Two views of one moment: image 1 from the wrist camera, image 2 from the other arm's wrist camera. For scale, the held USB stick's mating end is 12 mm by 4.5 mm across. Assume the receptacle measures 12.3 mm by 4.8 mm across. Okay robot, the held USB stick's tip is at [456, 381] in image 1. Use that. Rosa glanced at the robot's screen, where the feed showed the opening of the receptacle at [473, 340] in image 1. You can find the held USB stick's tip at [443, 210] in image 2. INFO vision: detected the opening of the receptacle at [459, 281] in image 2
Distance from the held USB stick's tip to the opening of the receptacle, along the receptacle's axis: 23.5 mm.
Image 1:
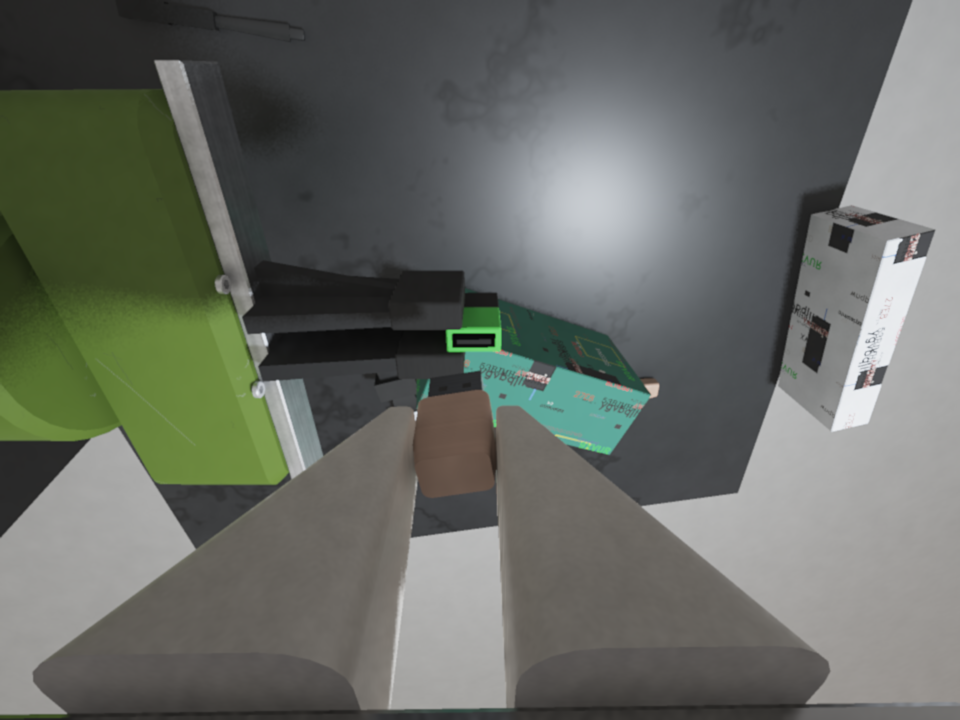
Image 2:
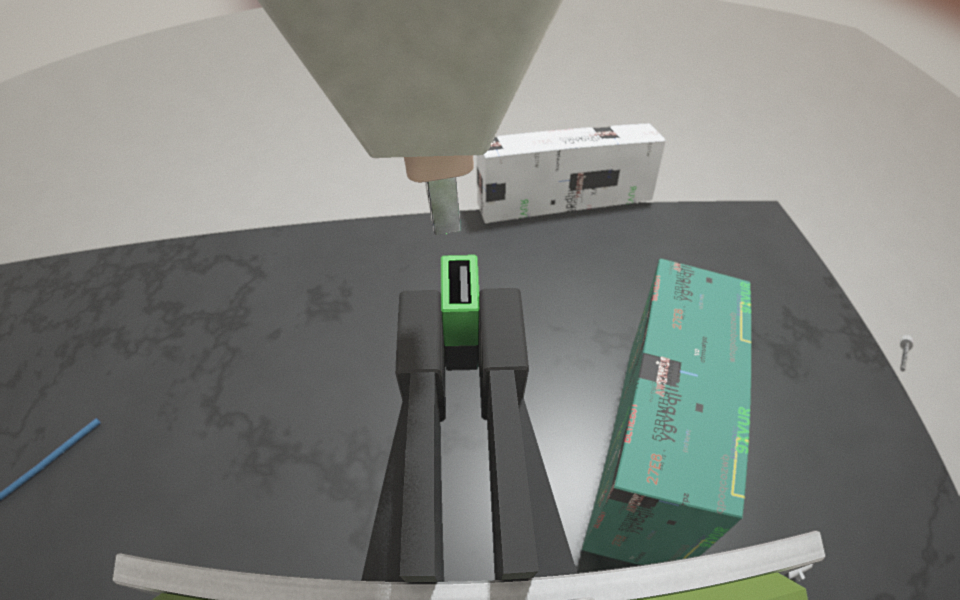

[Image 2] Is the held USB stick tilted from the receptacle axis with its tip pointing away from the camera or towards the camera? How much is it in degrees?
Towards, 1.6 degrees

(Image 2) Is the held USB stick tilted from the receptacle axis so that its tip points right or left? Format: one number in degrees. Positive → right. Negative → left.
+3.1

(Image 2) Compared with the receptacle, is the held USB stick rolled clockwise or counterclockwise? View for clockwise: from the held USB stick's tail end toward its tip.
Counterclockwise

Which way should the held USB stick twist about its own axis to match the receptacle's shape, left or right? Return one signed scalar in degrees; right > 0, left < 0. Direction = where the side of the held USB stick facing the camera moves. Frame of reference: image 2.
-8.5

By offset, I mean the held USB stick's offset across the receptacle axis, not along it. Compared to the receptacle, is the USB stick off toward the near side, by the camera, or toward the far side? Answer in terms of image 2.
Toward the near side, 4 mm.

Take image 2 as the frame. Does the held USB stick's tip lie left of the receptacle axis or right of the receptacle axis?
Left

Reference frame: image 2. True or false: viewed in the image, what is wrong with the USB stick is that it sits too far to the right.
False

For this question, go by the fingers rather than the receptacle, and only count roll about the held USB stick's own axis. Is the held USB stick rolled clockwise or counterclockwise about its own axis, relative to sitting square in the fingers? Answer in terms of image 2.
Counterclockwise
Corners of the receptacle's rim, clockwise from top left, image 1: [451, 333], [495, 332], [495, 347], [452, 348]
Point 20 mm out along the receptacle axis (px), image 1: [473, 381]
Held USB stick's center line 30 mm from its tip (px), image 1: [455, 473]
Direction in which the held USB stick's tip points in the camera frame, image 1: [-0.03, -0.49, 0.87]
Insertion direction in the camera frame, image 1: [-0.01, -0.54, 0.84]
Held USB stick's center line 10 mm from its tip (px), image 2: [437, 164]
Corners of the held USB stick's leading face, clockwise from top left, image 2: [426, 191], [450, 187], [461, 231], [434, 236]
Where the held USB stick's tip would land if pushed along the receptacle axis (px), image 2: [447, 295]
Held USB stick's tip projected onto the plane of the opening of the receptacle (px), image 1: [459, 332]

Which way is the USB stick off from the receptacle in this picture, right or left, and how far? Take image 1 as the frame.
Left, 4 mm

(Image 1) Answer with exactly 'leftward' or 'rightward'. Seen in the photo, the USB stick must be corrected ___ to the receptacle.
rightward

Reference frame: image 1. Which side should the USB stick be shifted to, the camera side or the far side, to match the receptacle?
The far side, 2 mm.
